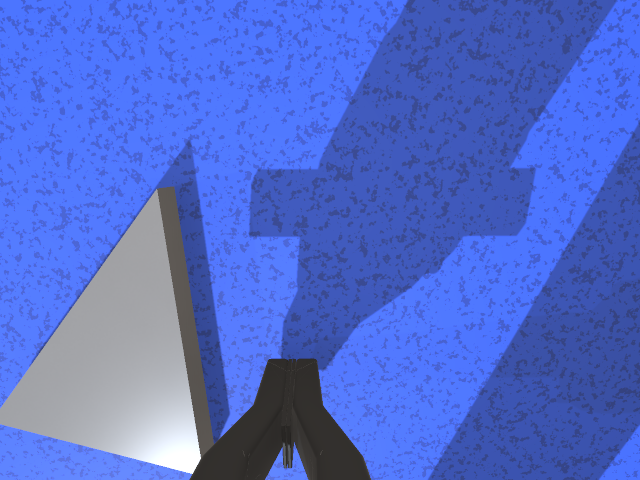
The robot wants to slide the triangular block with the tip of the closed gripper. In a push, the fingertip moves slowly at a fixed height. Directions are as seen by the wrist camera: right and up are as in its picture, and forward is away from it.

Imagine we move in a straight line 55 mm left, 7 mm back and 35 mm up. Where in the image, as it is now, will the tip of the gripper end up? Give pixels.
(132, 284)

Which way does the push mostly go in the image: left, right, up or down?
left

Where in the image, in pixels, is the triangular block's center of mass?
(127, 359)

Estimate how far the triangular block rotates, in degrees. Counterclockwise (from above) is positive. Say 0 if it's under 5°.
32
